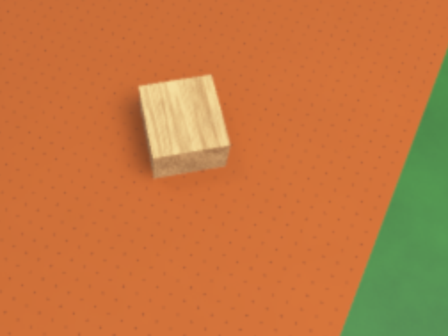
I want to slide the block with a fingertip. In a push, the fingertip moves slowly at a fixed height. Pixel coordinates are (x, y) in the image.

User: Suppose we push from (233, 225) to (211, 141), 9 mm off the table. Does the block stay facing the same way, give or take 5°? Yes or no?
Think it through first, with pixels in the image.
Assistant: In the image, it goes mostly up.
The center of mass is at (182, 126).
The push's line passes right of the center of mass.
Pushing up, right of the center of mass, turns it counterclockwise.
Answer: No
